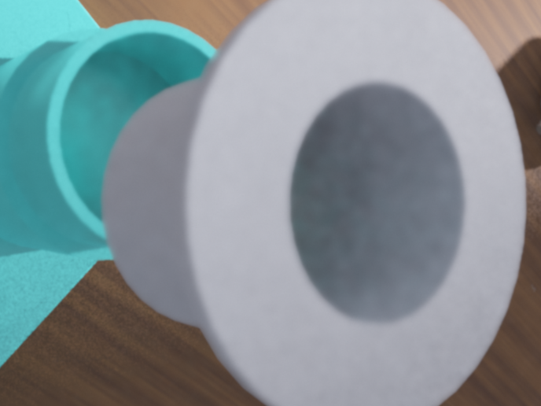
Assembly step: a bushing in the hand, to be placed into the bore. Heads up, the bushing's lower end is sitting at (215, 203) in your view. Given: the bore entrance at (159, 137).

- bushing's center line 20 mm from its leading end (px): (342, 202)
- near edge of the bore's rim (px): (59, 141)
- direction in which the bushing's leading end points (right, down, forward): [-0.53, 0.00, 0.85]
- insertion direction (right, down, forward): [-0.54, -0.01, 0.84]
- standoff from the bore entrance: 15.7 mm
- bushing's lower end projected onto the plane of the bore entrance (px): (148, 201)
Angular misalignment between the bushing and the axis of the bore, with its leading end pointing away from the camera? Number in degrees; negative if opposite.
0.8
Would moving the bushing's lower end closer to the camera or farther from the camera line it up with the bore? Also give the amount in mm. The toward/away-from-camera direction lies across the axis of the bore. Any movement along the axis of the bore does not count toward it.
farther, 2.3 mm
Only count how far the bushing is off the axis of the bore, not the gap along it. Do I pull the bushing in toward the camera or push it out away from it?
Push it out away from the camera, 2.3 mm.
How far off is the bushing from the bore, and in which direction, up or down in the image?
8.1 mm down
